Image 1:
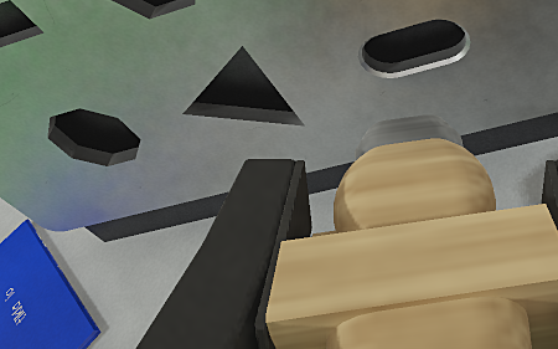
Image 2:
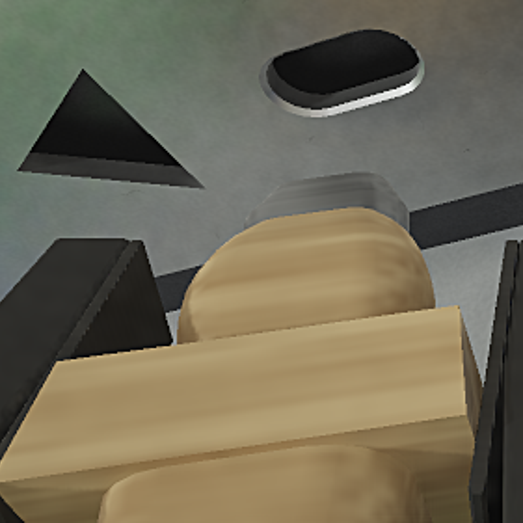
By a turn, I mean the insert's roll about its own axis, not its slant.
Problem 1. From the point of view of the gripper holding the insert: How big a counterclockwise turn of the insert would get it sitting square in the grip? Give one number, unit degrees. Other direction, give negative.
-4
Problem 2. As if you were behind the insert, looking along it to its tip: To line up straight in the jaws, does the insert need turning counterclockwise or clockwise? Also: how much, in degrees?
clockwise, 4°
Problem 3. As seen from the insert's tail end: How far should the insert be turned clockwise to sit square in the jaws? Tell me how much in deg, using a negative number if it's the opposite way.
4
